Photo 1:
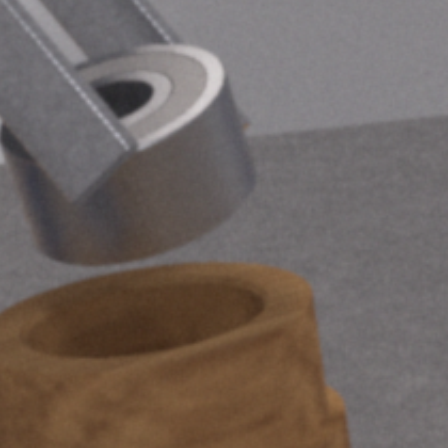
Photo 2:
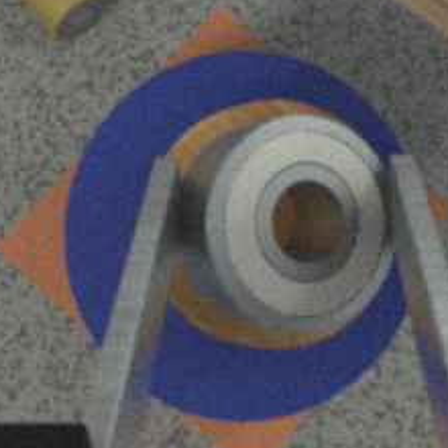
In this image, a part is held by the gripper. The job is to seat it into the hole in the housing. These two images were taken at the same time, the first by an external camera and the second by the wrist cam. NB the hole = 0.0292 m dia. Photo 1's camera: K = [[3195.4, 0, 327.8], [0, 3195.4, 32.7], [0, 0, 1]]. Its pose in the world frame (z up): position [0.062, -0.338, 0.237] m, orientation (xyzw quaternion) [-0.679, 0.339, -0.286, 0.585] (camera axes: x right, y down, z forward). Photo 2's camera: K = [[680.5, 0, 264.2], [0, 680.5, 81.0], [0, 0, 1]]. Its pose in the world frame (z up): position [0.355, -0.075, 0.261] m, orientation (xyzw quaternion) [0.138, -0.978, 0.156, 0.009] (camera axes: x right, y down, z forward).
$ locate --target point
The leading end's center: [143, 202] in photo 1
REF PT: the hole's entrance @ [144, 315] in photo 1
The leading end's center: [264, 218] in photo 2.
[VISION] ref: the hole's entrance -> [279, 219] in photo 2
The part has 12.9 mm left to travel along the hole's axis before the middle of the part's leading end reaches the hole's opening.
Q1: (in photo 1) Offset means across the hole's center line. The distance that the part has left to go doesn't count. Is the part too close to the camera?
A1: No.

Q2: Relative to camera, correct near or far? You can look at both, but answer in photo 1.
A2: Near
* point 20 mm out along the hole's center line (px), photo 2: [306, 216]

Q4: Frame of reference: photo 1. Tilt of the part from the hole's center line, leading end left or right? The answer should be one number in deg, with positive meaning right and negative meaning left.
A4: 9

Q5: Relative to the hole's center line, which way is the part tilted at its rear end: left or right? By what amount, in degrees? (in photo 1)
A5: left, 9 degrees
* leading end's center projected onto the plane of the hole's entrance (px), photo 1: [159, 302]
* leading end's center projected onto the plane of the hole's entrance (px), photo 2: [251, 220]
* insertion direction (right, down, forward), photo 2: [-0.17, 0.21, 0.96]
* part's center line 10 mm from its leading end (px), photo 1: [120, 131]

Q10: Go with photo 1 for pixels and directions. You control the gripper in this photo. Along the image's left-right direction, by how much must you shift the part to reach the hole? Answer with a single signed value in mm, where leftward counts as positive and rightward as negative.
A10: +2.0 mm

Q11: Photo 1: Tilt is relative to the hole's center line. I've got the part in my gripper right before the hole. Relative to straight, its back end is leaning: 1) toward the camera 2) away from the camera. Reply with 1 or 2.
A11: 1

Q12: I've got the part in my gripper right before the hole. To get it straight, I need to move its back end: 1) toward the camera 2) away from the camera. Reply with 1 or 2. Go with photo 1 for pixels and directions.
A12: 2
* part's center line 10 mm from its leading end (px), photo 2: [294, 220]
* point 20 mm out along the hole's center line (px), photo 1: [120, 157]

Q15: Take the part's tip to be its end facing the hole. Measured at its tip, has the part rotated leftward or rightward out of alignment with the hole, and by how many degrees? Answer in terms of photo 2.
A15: Leftward, 15°

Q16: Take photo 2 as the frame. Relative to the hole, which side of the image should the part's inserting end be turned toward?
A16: Right
